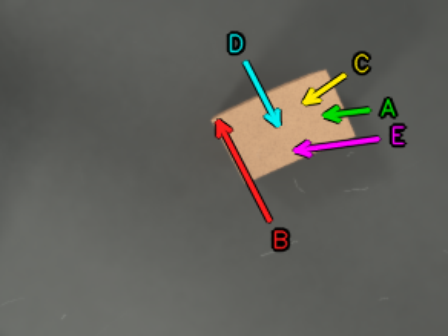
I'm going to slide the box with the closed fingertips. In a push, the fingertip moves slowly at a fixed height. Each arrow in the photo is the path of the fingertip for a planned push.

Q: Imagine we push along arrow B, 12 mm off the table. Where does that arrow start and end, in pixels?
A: From (269, 220) to (218, 122)

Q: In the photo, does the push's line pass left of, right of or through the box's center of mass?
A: Left of it

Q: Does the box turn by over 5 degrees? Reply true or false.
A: true
